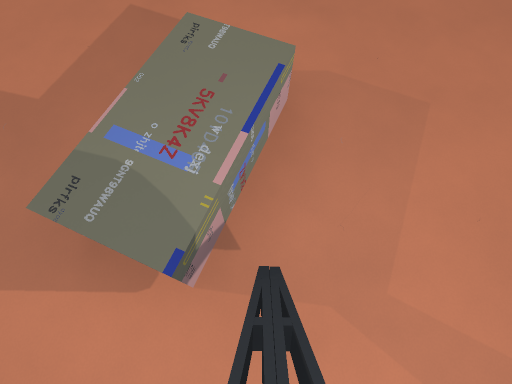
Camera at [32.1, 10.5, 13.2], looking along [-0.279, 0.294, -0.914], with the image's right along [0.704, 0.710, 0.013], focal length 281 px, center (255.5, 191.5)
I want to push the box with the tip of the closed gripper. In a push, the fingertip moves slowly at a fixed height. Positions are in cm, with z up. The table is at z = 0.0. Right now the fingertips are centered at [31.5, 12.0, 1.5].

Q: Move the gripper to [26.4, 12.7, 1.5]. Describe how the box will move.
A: It slides, and turns clockwise by about 10° (seen from above).
